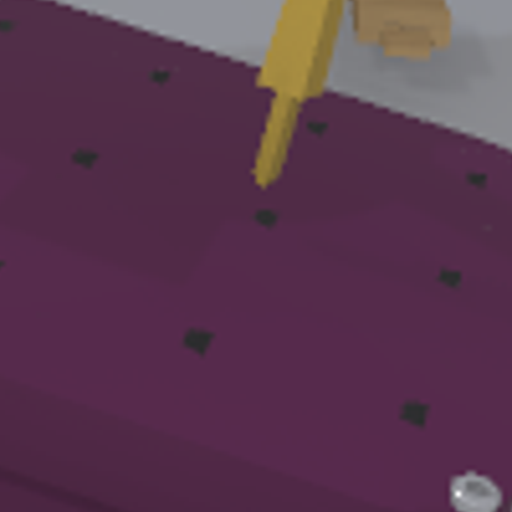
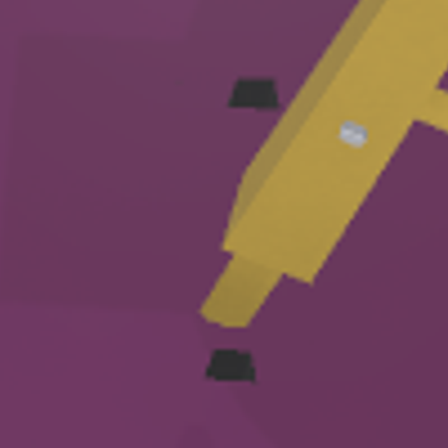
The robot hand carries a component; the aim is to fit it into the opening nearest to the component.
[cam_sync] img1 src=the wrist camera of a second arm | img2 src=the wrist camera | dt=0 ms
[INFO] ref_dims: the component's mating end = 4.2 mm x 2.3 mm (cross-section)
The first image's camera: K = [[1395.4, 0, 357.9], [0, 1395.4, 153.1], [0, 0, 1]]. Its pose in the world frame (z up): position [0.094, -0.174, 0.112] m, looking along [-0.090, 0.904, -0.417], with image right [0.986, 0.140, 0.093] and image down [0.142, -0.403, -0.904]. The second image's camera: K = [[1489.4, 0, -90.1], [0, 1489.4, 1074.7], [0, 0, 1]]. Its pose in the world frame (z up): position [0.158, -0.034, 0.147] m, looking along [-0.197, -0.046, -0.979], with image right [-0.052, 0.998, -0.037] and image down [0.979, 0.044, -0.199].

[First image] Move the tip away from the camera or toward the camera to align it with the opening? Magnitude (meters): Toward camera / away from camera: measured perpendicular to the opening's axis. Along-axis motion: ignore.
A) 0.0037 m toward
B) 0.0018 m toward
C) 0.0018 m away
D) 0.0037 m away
C

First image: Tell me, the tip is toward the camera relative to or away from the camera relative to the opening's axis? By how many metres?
toward, 0.0018 m

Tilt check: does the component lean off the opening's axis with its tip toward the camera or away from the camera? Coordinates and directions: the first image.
toward

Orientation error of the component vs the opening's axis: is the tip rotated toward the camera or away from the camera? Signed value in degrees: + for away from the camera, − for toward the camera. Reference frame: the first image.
-10.8

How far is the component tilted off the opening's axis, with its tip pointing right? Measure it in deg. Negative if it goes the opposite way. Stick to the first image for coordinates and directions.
-1.2
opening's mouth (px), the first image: [266, 217]
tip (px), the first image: [263, 183]
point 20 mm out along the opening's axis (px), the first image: [302, 81]
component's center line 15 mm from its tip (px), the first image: [294, 73]
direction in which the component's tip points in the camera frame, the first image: [-0.28, 0.92, 0.26]
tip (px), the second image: [219, 316]
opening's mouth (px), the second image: [231, 365]
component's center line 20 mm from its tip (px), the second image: [312, 174]
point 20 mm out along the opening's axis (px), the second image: [273, 233]
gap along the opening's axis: 0.0057 m
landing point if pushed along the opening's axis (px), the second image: [210, 350]
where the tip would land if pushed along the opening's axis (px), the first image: [253, 221]
